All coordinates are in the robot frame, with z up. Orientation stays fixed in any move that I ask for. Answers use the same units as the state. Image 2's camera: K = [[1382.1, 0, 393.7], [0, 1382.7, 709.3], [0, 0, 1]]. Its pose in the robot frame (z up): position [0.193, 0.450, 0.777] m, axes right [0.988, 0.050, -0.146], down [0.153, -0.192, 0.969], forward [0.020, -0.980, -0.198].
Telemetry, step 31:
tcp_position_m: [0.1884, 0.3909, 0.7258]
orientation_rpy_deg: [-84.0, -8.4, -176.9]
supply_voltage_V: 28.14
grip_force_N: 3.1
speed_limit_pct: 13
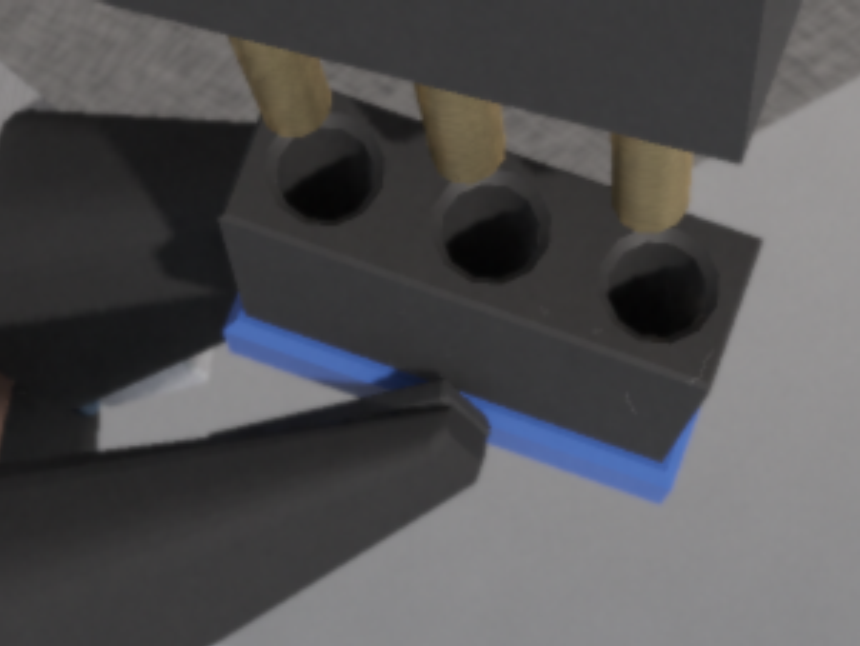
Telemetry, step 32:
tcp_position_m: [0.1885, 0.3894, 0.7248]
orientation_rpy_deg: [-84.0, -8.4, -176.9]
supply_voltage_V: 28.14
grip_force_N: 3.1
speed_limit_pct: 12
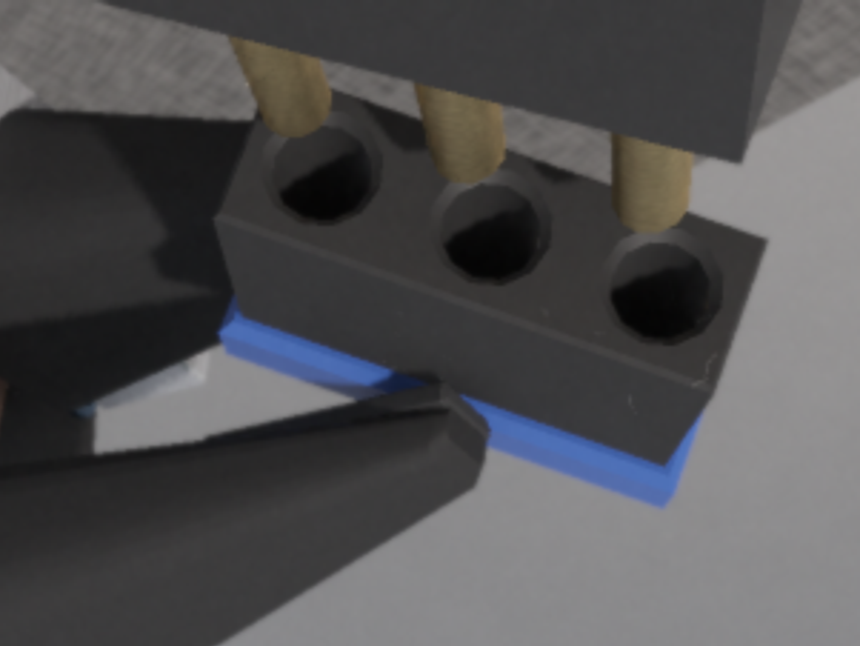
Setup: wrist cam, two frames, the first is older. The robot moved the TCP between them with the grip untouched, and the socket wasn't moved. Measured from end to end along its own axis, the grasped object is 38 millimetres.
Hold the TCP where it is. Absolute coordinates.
[0.1885, 0.3894, 0.7248]
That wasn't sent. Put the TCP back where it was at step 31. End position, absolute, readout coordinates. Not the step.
[0.1884, 0.3909, 0.7258]
